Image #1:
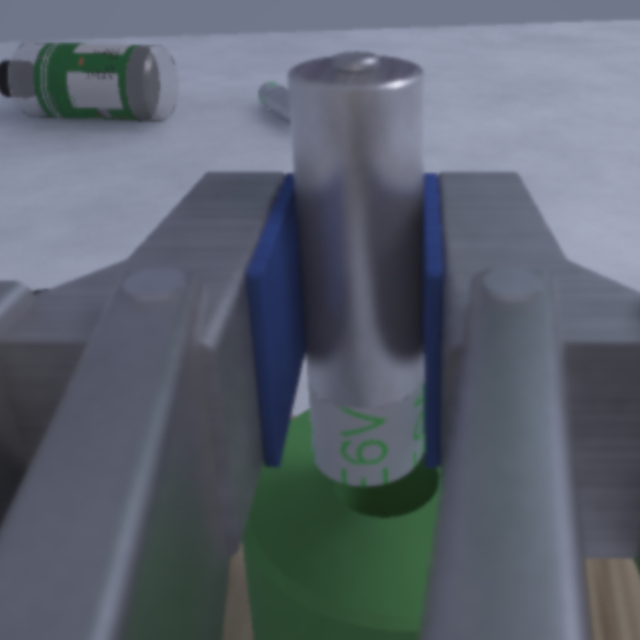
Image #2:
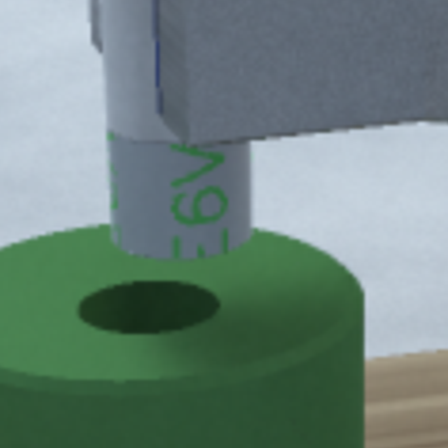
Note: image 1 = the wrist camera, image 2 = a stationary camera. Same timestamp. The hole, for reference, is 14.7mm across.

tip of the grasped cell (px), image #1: [367, 449]
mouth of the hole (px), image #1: [386, 478]
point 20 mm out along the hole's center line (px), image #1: [383, 355]
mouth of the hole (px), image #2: [148, 306]
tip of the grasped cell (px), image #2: [182, 236]
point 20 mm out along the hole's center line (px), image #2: [139, 114]
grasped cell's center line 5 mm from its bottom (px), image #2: [180, 188]
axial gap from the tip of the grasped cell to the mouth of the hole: 7.7 mm
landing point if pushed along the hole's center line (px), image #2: [185, 309]
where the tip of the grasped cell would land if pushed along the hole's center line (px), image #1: [369, 495]
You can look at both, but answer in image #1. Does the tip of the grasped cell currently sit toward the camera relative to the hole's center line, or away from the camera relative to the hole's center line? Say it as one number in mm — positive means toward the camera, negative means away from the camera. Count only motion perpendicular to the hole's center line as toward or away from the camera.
3.2
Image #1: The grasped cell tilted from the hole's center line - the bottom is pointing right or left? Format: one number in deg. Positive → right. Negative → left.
0
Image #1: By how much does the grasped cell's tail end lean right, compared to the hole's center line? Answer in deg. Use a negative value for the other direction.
0
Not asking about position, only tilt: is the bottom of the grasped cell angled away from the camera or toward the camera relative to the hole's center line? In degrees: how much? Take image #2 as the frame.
0°
